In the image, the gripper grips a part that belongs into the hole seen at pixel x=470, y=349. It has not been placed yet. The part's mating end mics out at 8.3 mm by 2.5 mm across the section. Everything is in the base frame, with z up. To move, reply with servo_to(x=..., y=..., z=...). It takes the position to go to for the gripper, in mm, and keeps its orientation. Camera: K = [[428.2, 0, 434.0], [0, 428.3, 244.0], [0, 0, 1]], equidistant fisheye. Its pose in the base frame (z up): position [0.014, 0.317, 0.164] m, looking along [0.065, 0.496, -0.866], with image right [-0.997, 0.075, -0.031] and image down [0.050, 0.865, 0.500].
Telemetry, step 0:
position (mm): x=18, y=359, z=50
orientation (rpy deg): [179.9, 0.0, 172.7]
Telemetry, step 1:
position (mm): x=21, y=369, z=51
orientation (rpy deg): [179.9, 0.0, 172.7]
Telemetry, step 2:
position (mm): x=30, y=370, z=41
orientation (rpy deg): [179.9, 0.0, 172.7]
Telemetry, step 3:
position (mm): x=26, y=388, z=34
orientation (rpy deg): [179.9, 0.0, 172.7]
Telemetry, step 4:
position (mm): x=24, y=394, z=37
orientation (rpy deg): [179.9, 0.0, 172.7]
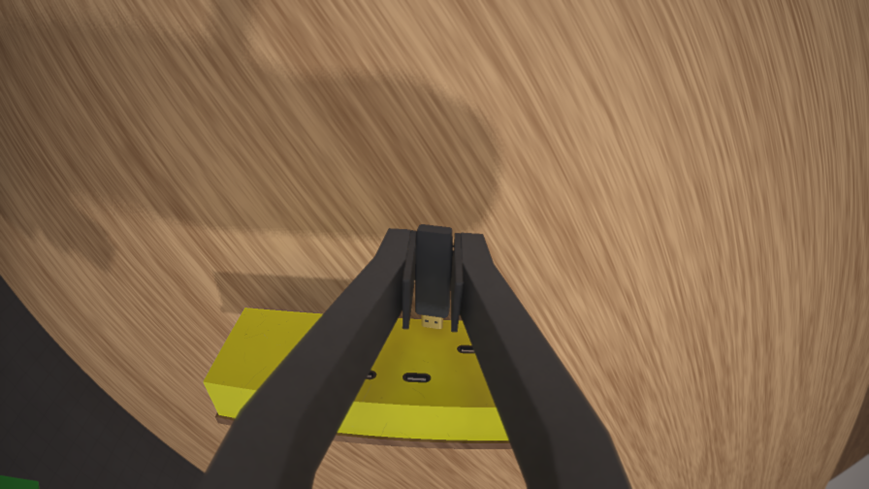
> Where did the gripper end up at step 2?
x=30, y=370, z=41
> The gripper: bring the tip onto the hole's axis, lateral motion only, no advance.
servo_to(x=9, y=396, z=38)
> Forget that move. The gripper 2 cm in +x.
servo_to(x=44, y=394, z=37)
